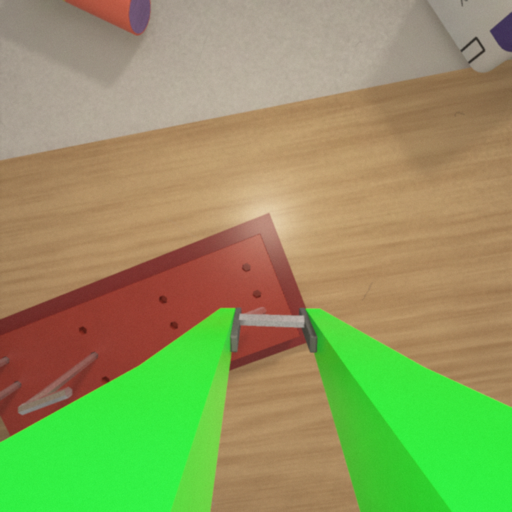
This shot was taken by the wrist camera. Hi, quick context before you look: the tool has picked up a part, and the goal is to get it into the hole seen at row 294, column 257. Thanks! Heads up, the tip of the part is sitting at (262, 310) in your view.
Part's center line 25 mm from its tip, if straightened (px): (262, 327)

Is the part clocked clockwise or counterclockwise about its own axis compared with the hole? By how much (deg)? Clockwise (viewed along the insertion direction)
Hard to tell from this view: probably between 42.0° clockwise and 11.0° clockwise. A closer look or another angle would help.

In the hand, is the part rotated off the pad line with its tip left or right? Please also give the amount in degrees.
6.9° right
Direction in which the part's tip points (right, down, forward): [0.12, 0.12, 0.98]

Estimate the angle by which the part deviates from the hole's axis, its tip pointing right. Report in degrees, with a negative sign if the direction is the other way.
+5.2
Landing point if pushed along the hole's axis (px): (262, 305)

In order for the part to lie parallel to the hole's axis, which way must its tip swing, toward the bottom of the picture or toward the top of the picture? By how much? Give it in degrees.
13.1° up

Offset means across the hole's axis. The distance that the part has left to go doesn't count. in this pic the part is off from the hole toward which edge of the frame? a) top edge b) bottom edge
b

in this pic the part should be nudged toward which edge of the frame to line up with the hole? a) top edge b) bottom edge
a

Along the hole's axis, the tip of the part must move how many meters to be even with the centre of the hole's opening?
Can't tell exactly when looking along the axis: about 0.0070 to 0.0250 m. A side view would help.
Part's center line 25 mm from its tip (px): (256, 314)
